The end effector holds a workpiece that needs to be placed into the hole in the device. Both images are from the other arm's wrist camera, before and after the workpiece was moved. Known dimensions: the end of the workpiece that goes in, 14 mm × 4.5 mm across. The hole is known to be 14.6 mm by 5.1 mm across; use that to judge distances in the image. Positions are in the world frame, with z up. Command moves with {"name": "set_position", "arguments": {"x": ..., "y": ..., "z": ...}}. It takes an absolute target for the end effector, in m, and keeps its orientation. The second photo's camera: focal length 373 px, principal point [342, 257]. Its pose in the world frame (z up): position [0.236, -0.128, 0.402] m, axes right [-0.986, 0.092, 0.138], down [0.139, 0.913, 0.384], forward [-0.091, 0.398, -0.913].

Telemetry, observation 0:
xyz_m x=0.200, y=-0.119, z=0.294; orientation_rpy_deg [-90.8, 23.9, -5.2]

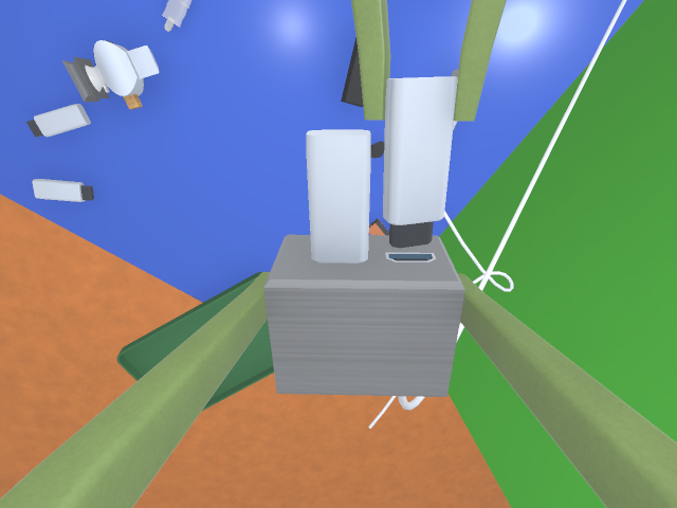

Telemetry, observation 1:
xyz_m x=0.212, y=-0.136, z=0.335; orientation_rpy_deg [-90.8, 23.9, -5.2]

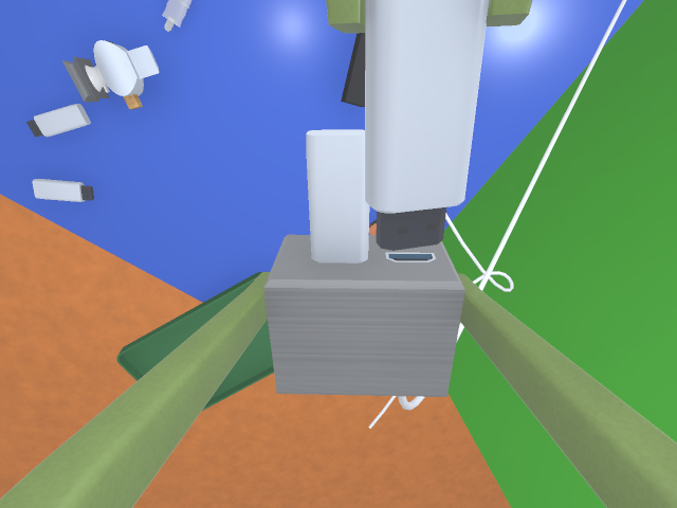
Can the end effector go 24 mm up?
{"name": "set_position", "arguments": {"x": 0.212, "y": -0.136, "z": 0.359}}

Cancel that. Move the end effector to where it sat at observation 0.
{"name": "set_position", "arguments": {"x": 0.200, "y": -0.119, "z": 0.294}}
